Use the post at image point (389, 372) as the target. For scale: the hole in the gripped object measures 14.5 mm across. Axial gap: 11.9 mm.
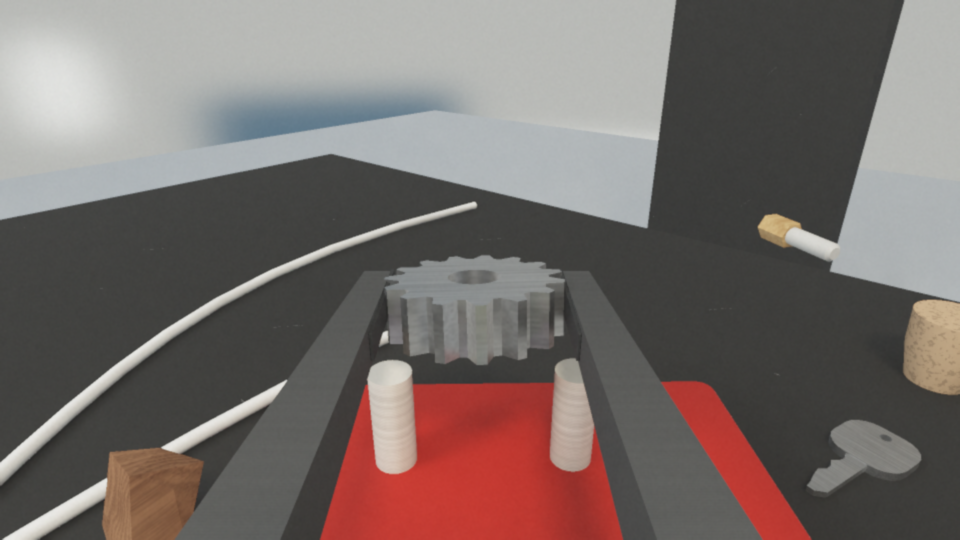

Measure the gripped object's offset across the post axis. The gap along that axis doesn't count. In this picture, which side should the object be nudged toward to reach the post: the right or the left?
It should be nudged toward the left.

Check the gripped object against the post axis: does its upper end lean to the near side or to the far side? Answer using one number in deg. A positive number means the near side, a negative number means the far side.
-9

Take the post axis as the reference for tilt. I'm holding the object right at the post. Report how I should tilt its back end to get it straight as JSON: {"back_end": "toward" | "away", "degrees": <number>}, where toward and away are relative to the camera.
{"back_end": "toward", "degrees": 9}

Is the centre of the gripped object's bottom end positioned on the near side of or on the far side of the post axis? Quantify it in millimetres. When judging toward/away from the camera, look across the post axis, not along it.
Far side, 2 mm

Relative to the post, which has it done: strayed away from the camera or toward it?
away

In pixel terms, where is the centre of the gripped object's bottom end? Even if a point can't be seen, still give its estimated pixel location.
(475, 327)

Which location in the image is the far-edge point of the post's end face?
(390, 360)

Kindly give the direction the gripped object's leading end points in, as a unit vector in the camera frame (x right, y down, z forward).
[0.02, 0.97, 0.25]

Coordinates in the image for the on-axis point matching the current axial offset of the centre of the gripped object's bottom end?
(386, 335)

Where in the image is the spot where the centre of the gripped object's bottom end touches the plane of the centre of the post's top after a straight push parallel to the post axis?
(475, 363)
